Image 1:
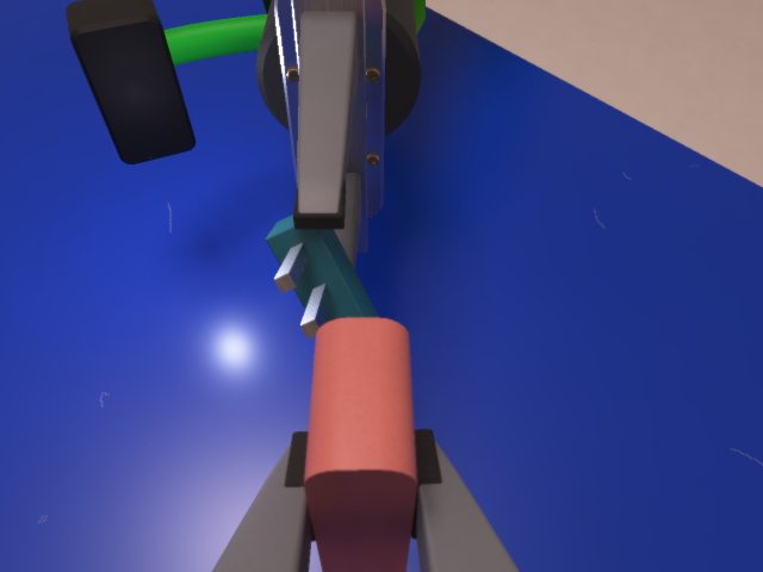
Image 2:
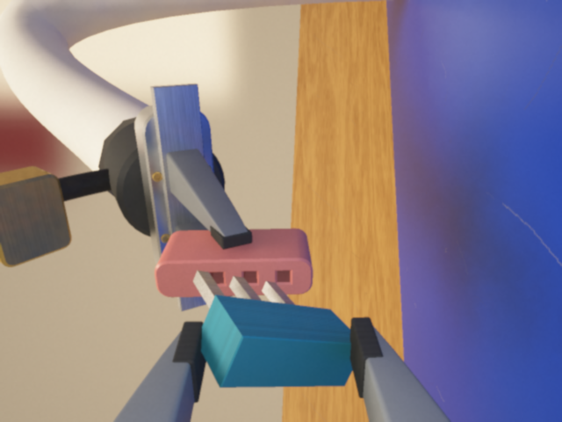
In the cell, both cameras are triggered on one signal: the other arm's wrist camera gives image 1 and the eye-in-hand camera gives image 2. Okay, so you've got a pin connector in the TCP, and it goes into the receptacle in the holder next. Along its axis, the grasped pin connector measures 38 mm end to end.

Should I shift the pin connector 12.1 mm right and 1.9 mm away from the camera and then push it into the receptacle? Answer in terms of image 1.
No. Tilt the pin connector's back end 4.0° left and 26.4° toward the camera, pivoting on its leading end. Roll it 25.9° counterclockwise, as seen from its back end. Then make that move, and slide it straight in.
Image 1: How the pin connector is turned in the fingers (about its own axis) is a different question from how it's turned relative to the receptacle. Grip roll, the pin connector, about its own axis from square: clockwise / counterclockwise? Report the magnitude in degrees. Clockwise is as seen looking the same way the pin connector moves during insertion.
clockwise, 26.5°
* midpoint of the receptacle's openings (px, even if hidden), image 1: [364, 421]
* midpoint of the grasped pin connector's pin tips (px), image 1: [311, 329]
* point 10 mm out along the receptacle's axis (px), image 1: [364, 379]
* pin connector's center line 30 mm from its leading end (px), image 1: [326, 280]
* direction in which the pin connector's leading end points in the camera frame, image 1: [-0.02, 0.37, -0.93]
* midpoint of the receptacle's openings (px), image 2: [250, 278]
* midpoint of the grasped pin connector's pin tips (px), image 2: [236, 281]
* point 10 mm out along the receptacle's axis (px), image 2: [248, 293]
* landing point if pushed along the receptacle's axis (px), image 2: [240, 249]
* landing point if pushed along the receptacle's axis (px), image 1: [303, 415]
